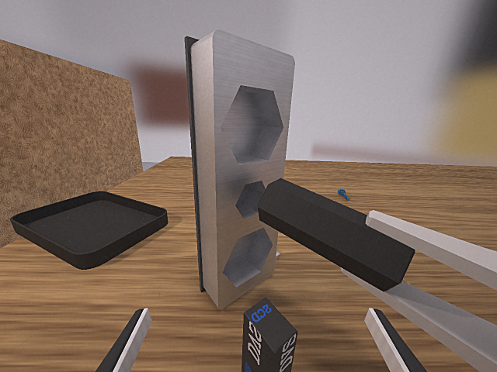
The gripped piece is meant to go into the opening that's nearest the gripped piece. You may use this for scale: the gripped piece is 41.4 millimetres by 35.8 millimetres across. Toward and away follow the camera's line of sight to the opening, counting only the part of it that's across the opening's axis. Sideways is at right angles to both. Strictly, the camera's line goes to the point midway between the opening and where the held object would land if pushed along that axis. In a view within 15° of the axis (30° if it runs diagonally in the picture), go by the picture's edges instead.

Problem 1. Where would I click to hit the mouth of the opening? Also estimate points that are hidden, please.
x=252, y=200

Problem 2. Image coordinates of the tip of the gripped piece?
x=269, y=198

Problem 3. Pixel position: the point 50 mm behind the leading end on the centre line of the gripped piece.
x=325, y=226

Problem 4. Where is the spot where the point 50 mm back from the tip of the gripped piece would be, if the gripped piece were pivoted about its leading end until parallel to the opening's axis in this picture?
x=320, y=222

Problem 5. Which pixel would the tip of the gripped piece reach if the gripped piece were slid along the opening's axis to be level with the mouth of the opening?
x=253, y=191

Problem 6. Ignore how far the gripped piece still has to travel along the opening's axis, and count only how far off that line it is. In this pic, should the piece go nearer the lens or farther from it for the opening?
Farther

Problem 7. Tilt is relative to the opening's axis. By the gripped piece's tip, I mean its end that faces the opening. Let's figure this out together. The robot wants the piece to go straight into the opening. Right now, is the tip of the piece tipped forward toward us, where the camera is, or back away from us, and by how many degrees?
Forward toward us, 19 degrees.

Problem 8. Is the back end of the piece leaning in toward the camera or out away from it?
away

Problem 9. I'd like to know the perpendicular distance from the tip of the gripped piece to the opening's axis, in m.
0.009 m
